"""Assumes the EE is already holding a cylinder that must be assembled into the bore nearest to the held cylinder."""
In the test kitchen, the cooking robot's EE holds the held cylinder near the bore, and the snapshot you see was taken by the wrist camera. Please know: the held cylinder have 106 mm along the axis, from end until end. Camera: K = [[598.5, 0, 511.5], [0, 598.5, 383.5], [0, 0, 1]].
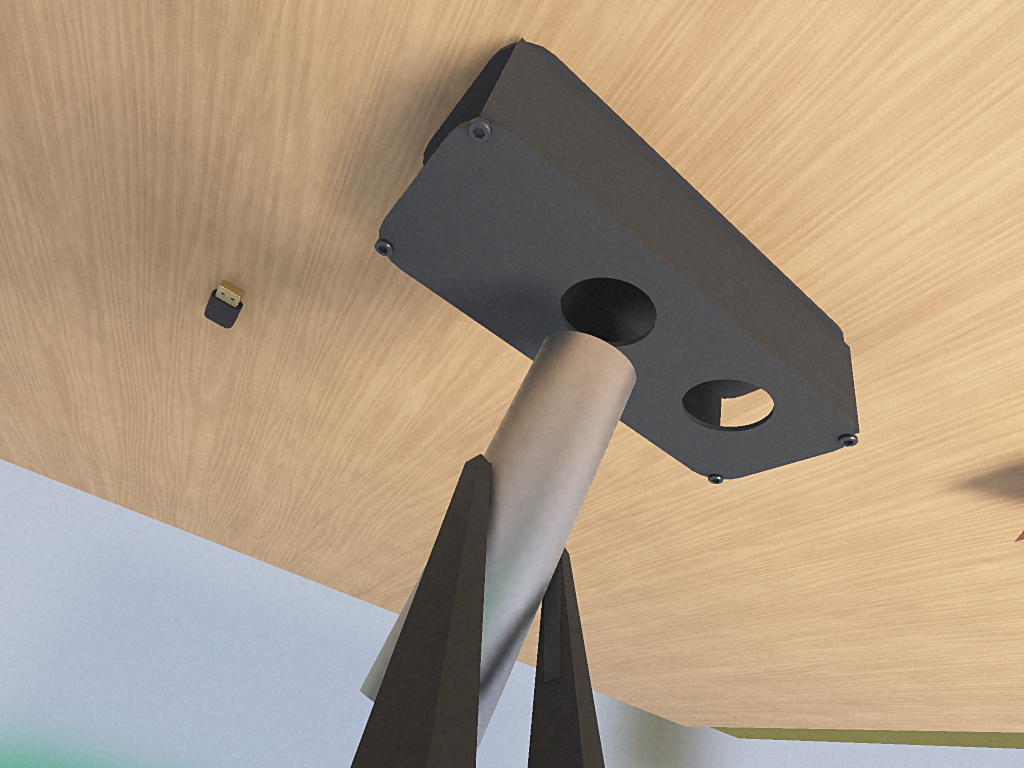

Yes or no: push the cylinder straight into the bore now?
No. Swing the cylinder's back end 12° to the right and 8° toward the viewer, pivoting on its tip. Move the cylinder 2.5 mm to the right and 5.3 mm away from the viewer. Then push it straight in.
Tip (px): (588, 363)
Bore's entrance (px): (606, 314)
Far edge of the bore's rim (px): (600, 345)
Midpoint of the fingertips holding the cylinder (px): (519, 505)
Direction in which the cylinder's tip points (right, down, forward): [0.43, -0.80, 0.42]
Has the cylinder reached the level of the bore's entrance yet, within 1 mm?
No
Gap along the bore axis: 26.8 mm
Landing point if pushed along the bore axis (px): (601, 301)
